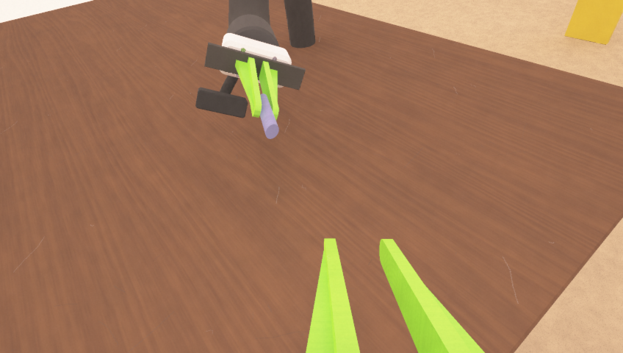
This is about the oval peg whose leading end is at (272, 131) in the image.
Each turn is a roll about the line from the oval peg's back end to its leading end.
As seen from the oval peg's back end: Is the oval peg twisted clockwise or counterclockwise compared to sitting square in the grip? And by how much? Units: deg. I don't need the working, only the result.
counterclockwise, 13°

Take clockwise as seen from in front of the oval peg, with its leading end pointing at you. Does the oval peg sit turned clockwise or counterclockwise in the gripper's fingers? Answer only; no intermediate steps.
clockwise

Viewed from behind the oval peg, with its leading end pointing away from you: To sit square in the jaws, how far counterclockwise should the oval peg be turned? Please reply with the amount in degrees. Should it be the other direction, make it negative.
-13
